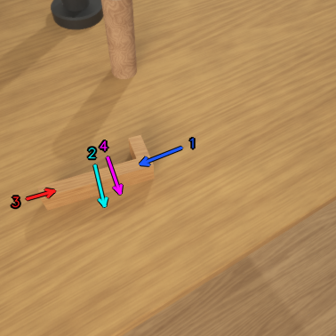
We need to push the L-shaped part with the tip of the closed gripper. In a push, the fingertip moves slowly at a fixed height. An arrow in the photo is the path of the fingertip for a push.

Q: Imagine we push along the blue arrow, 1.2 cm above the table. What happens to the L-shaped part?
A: It slides along with almost no turn.

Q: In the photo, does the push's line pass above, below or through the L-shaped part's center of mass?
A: Through it

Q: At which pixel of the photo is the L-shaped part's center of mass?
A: (107, 176)

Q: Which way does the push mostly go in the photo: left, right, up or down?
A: left

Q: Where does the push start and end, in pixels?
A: From (181, 147) to (140, 163)
